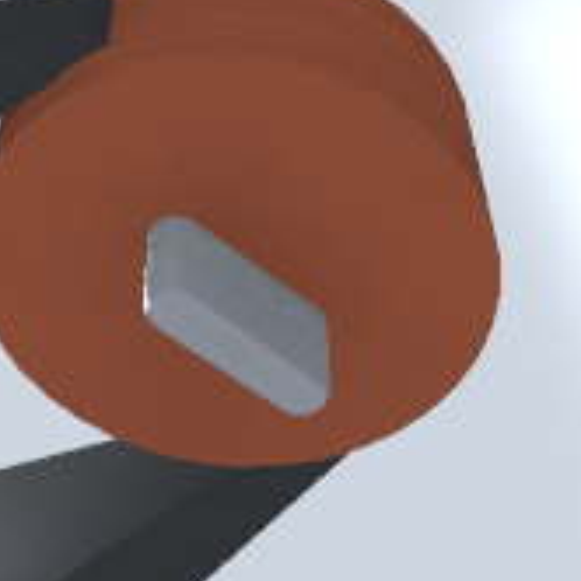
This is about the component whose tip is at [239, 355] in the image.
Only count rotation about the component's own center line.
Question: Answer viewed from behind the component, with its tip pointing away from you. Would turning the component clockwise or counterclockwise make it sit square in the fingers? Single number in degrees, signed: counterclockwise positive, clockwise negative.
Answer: +14.4
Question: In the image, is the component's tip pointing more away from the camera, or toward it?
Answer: Toward
